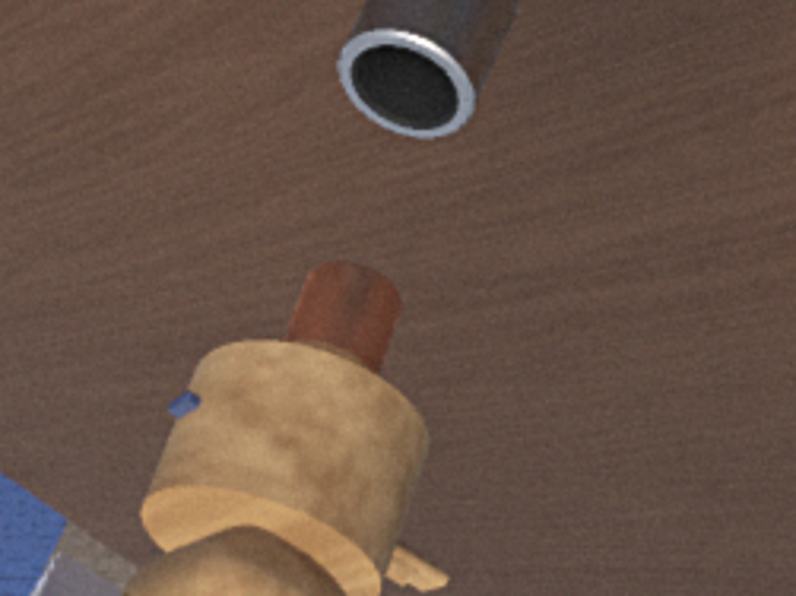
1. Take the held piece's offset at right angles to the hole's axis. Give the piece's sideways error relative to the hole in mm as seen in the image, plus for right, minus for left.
+4.5 mm
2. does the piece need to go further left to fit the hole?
yes
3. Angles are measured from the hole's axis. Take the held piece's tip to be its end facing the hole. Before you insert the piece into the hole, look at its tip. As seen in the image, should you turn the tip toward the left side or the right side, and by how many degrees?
The right side, 4 degrees
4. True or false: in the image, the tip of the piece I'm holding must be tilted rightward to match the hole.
True
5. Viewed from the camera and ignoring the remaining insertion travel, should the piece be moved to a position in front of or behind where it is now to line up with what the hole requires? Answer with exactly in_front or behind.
in_front
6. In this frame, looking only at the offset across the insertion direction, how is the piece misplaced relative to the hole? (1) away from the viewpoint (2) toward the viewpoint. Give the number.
1
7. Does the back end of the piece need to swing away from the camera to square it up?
Yes
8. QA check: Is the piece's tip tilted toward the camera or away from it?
The tip is tilted 4° away from the camera.
